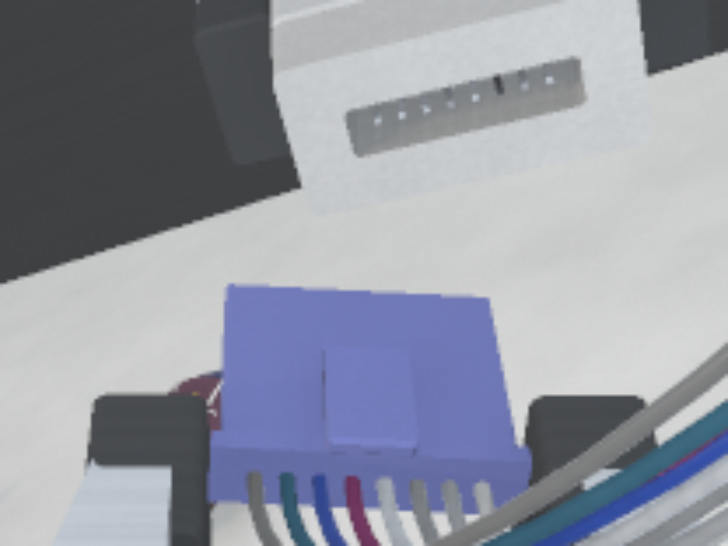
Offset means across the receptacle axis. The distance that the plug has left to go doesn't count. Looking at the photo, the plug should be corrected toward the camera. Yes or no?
Yes
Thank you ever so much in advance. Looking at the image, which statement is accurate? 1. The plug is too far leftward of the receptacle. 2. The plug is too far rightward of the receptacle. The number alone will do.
1
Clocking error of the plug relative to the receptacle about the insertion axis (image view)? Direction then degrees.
CW 18.4 deg
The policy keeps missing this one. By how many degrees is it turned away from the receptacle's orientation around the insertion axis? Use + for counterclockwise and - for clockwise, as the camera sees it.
-18.4°
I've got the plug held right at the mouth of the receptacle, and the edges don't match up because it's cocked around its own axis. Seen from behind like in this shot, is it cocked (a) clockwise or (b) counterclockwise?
a
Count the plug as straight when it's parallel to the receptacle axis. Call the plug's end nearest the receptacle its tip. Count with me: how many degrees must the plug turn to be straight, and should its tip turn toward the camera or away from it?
2.7 degrees, toward the camera.
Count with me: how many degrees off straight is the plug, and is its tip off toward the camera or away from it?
2.7 degrees, away from the camera.
